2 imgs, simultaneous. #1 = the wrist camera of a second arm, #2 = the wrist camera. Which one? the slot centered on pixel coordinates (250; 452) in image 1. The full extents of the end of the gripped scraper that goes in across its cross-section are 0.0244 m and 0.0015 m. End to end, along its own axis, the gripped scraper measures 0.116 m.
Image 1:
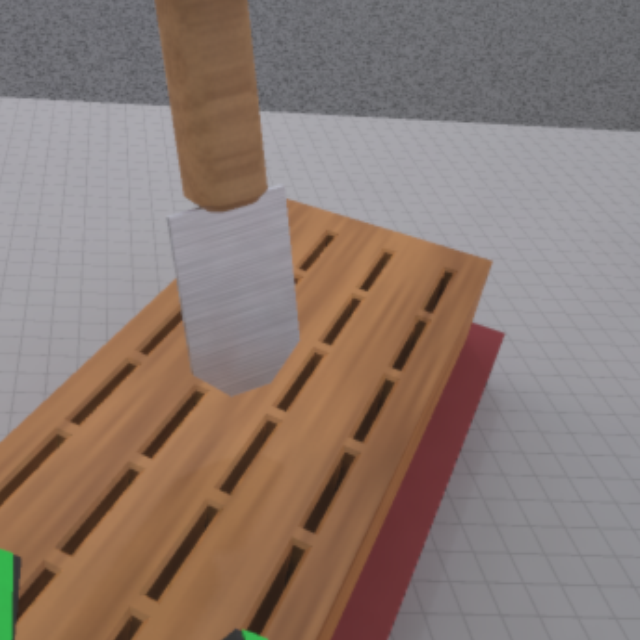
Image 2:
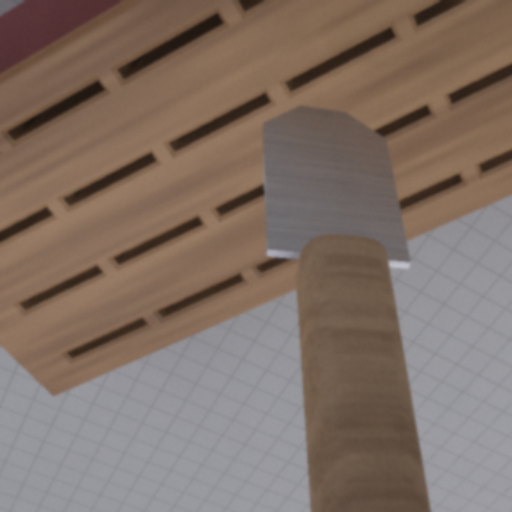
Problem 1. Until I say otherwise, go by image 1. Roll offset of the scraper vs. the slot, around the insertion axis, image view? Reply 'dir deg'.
cw 39
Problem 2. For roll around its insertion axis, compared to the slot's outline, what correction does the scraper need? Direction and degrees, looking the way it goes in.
Counterclockwise 39°
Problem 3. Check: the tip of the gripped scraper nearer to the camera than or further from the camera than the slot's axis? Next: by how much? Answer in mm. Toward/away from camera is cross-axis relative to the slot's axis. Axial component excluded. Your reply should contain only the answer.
further, 6.6 mm
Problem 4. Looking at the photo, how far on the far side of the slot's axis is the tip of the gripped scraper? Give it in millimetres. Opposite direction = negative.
6.6
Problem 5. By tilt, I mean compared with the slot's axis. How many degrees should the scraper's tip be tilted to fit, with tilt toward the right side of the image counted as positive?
-15°
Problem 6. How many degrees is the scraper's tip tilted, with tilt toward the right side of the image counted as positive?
15°
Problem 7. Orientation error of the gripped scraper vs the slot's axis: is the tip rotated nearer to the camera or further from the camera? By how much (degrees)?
nearer, 6°
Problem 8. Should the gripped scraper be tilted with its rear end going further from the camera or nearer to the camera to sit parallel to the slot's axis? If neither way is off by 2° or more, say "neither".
nearer
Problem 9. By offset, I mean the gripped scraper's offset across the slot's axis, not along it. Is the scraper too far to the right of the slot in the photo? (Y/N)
N
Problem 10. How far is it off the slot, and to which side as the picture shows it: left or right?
2.4 mm to the left
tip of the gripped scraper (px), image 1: [250, 389]
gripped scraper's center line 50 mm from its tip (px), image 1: [221, 161]
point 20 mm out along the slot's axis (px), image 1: [264, 378]
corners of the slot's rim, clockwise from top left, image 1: [268, 417], [278, 421], [230, 491], [219, 486]
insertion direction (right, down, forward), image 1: [-0.06, 0.84, 0.54]
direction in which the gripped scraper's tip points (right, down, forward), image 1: [0.16, 0.90, 0.40]
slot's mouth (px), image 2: [339, 61]
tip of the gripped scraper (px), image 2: [323, 110]
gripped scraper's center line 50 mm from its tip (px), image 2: [344, 294]
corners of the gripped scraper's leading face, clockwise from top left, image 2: [300, 105], [345, 111], [345, 115], [299, 108]
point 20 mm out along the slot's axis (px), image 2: [335, 93]
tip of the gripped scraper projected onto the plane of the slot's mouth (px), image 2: [325, 91]
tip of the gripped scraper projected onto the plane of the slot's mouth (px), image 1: [243, 429]
